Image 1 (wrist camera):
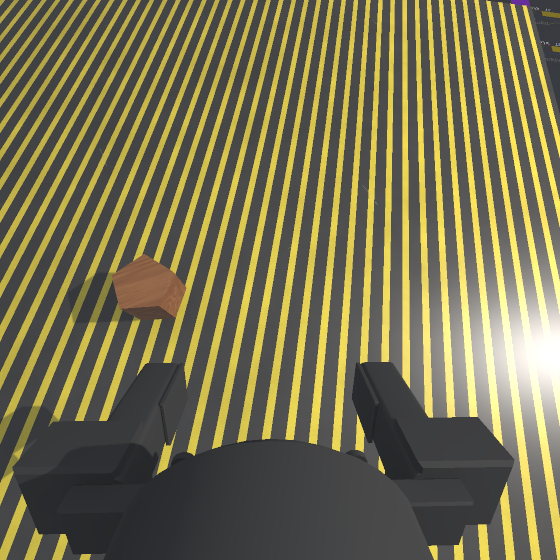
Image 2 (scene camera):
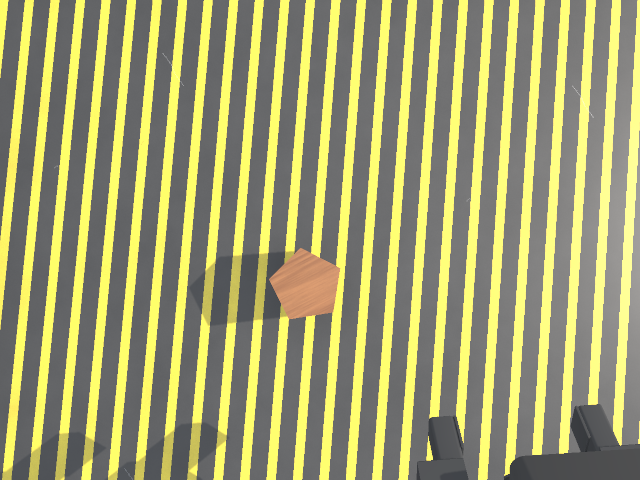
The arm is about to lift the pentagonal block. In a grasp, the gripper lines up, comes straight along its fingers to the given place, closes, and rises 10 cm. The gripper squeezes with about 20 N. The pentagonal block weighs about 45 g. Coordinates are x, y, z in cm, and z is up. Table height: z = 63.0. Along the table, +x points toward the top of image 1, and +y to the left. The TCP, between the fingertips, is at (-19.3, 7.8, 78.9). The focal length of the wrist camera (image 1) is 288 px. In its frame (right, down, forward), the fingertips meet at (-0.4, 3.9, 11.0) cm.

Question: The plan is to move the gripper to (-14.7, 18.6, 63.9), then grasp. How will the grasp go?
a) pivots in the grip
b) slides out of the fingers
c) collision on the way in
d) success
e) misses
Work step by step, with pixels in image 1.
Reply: Open fingertips: (117, 330) and (188, 330)
Their height above the table: 0.9 cm
Way in: clear.
Between the pads: nothing. They close 0.7 cm to the side of it.
Answer: e
